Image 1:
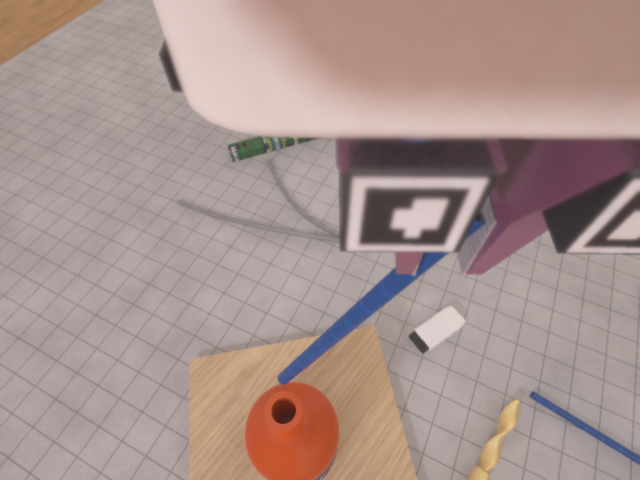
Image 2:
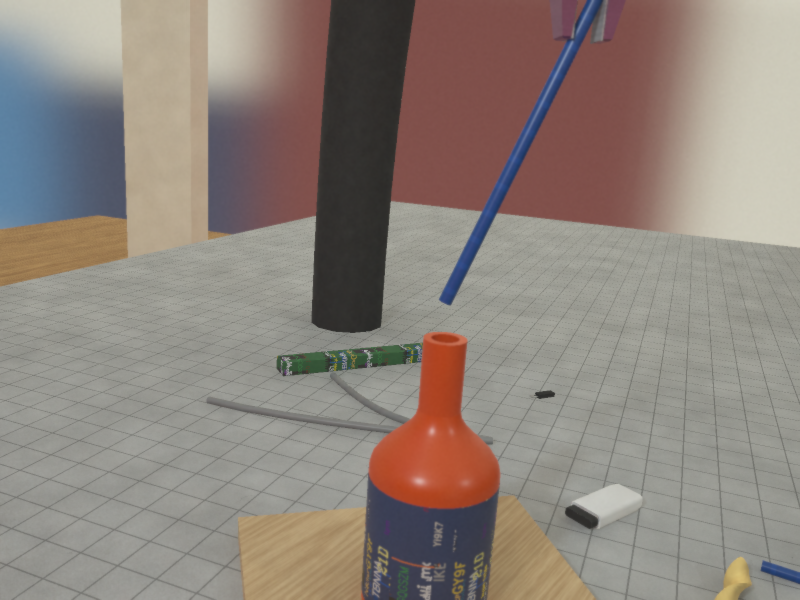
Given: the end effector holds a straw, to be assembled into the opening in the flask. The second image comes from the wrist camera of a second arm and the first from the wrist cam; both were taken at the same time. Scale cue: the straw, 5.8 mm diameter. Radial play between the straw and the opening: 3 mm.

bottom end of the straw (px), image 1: (283, 378)
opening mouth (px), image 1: (283, 410)
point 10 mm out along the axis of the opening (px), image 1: (281, 406)
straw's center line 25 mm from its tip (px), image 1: (300, 363)
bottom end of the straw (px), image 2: (444, 302)
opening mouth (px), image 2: (445, 338)
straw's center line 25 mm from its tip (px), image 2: (471, 249)
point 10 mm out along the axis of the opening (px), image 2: (447, 314)
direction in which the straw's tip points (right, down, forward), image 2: [-0.42, 0.88, 0.21]
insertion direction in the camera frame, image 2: [-0.06, 0.97, 0.25]
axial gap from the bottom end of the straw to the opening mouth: 12 mm
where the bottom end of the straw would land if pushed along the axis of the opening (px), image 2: (442, 329)
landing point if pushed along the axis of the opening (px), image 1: (285, 385)

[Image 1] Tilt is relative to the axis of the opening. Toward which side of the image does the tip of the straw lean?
Left

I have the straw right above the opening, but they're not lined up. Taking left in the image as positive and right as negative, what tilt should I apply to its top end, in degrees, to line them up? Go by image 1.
21°

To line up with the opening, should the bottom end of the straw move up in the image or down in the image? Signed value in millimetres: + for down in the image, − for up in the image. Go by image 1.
12

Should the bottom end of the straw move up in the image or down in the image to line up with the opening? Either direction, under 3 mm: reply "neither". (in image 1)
down

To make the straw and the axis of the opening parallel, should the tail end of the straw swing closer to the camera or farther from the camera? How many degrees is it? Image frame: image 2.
3 deg closer
